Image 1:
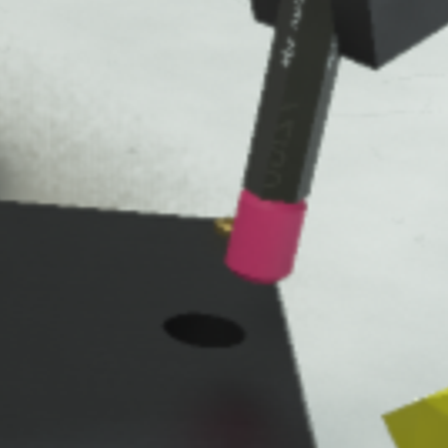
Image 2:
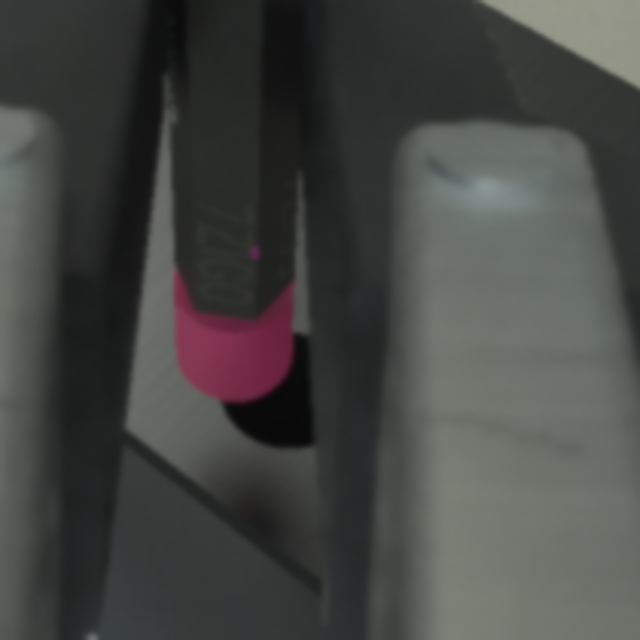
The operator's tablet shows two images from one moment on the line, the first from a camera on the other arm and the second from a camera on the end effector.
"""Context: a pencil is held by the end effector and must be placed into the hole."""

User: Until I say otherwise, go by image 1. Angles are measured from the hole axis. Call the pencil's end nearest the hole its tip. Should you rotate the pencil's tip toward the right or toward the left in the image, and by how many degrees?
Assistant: Toward the right, 3°
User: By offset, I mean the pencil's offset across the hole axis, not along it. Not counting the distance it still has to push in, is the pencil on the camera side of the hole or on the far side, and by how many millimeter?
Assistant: On the camera side, 0.6 mm.
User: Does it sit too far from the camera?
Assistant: No.
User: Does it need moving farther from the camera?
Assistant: Yes.
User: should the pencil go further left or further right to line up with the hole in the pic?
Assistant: further left
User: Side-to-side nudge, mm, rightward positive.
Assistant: -5.3 mm
